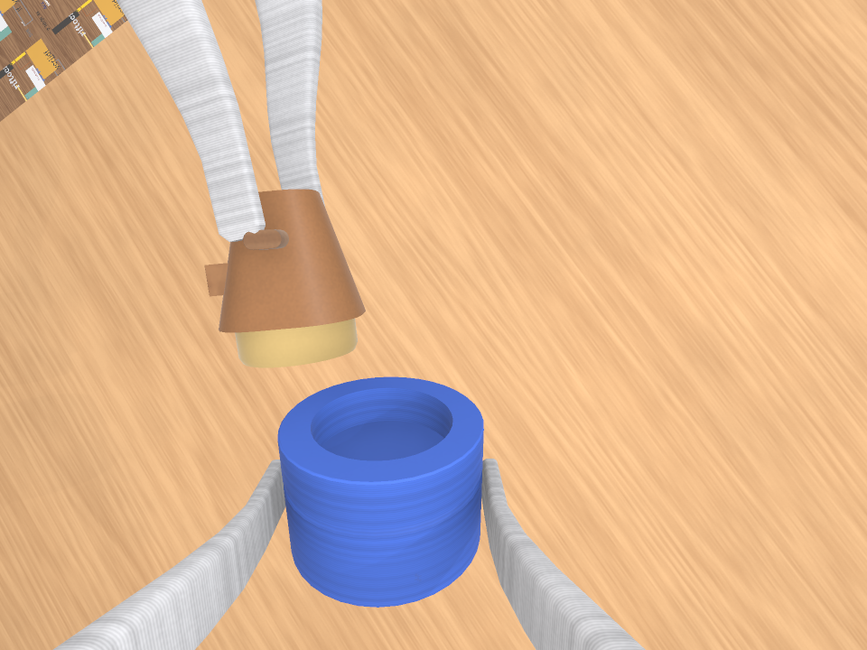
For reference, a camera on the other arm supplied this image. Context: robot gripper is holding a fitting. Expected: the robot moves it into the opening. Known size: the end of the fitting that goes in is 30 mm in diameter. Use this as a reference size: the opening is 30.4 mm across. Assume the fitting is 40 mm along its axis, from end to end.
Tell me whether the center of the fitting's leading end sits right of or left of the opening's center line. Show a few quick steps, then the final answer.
Leading end at (300, 353), opening at (382, 419)
Gap along the axis ≈ 5.0 mm
Pushed straight in, it lands at (302, 371)
Its miss has a component of 75.7 px left
Scale that way ≈ 4.25 px/mm
Offset = 75.7 / 4.25 = 17.8 mm
So: left
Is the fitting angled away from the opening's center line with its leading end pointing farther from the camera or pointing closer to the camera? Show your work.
If it were straight, the fitting would be seen about 68° from end-on
It's seen about 79° from end-on
Its tail end leans 79 - 68 = 11° farther from the camera, so its leading end points closer to the camera
So: closer
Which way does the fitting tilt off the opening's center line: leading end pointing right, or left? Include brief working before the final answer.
Leading end at (300, 353)
30 mm back along its center line: (284, 237)
If it were straight, that would be at (289, 238)
The difference has a component of 6.0 px left
At about 4.22 px/mm, that's 6.0 / 4.22 = 1.4 mm
Its tail end leans asin(1.4 / 30) = 3° that way, so its leading end points right
So: right
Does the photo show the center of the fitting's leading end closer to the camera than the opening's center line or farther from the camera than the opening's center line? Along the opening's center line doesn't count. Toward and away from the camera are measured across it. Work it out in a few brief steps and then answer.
Leading end at (300, 353), opening at (382, 419)
Gap along the axis ≈ 5.0 mm
Pushed straight in, it lands at (302, 371)
Its miss has a component of 55.5 px farther from the camera
Scale that way ≈ 1.88 px/mm
Offset = 55.5 / 1.88 = 29.5 mm
So: farther
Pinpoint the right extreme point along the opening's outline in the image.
(450, 412)
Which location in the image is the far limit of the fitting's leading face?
(303, 344)
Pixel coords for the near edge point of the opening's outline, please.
(391, 459)
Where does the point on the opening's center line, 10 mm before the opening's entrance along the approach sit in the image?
(380, 377)
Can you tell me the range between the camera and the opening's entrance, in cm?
11.1 cm
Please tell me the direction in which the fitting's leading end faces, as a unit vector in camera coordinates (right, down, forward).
[0.09, 0.98, 0.16]
